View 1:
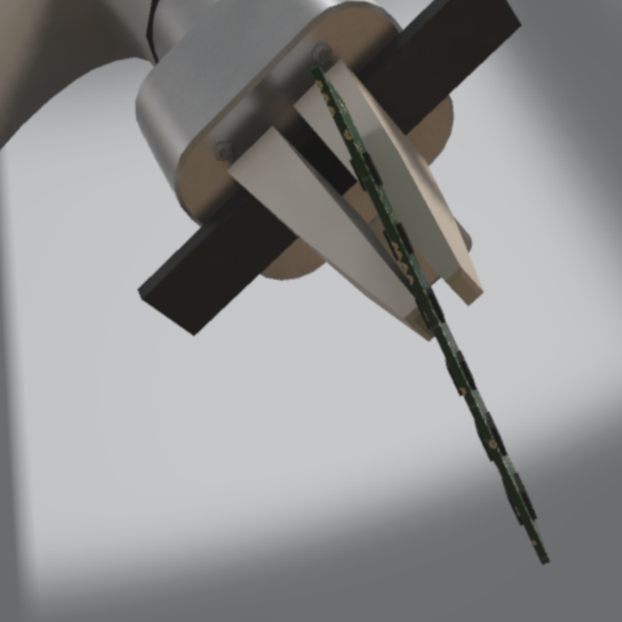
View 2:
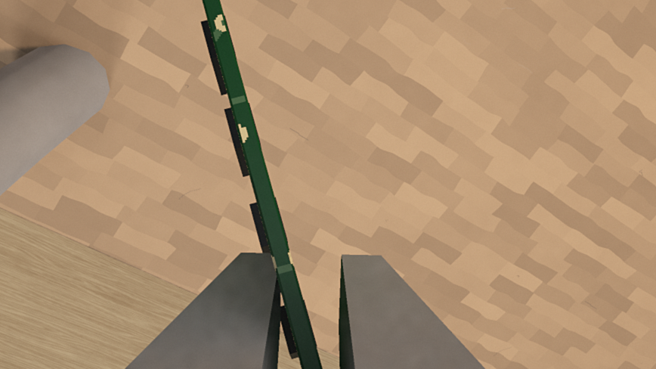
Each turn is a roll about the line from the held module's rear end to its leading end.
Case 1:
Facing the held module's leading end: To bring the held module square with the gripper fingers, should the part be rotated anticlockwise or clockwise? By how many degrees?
Anticlockwise, 17.1°
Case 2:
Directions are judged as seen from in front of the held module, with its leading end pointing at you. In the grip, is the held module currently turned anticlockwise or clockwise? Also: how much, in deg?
Clockwise, 17.1°
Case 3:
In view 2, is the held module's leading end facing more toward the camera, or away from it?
Away
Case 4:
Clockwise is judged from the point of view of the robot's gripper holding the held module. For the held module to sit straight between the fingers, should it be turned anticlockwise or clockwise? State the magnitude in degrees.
Clockwise, 17.1°
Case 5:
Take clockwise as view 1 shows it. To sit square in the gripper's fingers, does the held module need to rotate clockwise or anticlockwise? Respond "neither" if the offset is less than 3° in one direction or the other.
Anticlockwise
